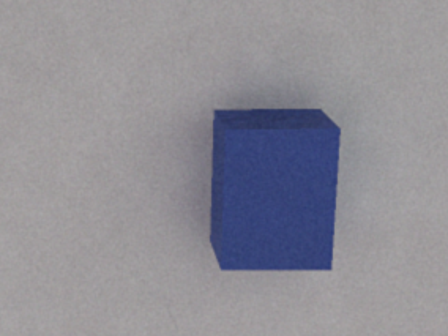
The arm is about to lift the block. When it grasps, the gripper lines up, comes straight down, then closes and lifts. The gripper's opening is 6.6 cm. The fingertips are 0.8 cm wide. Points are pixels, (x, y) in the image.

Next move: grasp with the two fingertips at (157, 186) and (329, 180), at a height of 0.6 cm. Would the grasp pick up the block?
Yes.
